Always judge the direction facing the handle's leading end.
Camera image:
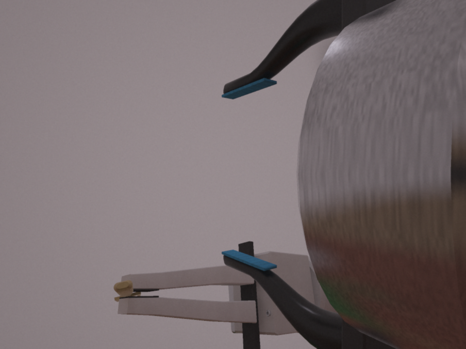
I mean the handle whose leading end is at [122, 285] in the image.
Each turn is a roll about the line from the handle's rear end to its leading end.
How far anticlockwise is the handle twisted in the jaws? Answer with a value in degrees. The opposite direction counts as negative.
12

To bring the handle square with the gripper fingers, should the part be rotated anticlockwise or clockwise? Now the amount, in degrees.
clockwise, 12 degrees
